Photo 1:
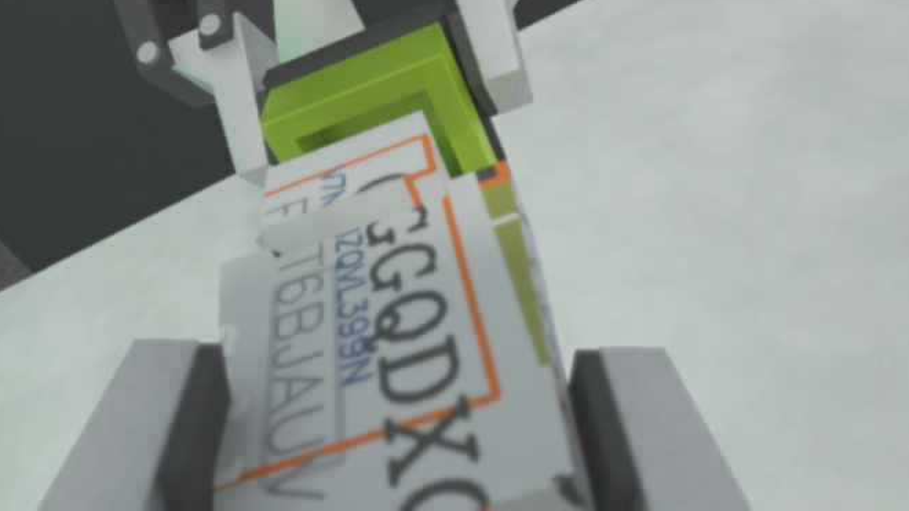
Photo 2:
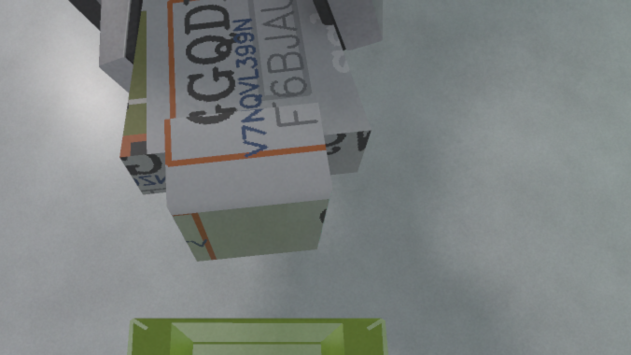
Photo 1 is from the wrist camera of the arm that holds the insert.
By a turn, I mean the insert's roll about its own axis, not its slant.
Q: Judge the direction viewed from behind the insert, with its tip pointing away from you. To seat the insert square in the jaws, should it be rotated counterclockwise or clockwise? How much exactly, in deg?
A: 22° clockwise
